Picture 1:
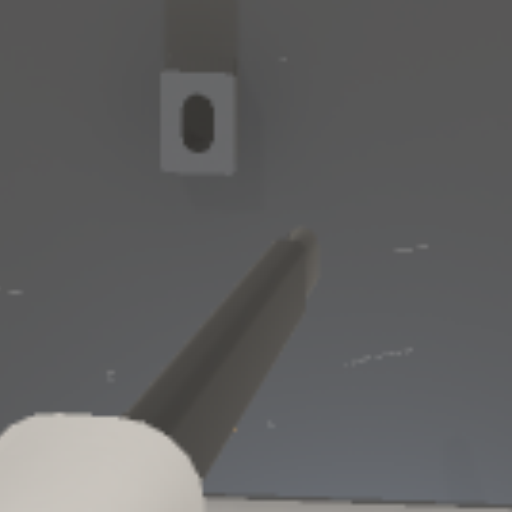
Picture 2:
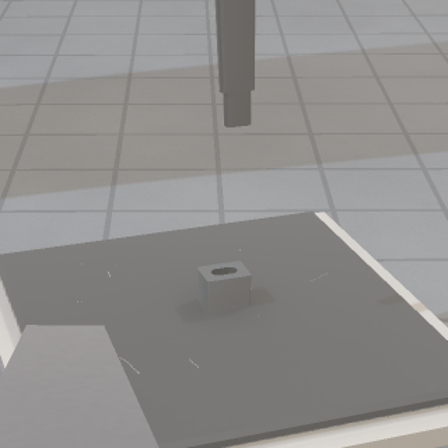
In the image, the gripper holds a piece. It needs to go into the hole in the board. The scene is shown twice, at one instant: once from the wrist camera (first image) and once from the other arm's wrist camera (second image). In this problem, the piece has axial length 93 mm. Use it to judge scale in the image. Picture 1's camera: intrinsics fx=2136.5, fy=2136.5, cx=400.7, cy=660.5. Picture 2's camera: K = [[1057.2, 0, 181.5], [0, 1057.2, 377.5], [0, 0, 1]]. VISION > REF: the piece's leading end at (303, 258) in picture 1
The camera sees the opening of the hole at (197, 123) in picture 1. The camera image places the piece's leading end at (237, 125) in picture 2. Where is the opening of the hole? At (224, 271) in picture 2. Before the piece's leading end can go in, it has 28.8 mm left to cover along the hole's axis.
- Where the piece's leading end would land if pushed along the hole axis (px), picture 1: (315, 150)
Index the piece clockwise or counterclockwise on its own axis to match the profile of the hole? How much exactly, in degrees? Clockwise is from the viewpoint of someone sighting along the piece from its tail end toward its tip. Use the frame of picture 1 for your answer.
2 degrees clockwise
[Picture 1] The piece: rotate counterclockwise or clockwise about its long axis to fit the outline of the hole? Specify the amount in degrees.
2 degrees clockwise
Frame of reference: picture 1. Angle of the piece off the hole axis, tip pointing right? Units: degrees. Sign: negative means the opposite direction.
9
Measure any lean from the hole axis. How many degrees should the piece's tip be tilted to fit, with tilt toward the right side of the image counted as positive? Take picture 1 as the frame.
-9°
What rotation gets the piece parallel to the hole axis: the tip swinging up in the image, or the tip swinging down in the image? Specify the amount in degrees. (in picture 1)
1 degree up
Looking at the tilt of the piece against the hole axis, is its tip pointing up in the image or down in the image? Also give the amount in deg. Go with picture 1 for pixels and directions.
1 degree down
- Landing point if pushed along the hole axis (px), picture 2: (233, 297)
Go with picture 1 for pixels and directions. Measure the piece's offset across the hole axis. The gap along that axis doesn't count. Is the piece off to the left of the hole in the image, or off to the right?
It's off to the right.
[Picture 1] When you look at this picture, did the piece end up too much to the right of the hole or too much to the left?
right
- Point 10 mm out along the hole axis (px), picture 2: (225, 216)
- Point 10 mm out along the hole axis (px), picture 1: (187, 155)
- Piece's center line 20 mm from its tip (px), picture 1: (236, 350)
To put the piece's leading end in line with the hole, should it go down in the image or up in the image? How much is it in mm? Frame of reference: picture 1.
2.1 mm up
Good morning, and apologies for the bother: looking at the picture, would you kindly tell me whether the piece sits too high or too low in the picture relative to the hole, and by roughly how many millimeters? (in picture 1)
Too low, by 2.1 mm
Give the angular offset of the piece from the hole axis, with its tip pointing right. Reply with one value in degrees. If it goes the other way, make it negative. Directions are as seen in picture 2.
3
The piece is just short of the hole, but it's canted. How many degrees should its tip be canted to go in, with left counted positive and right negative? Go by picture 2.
+3°
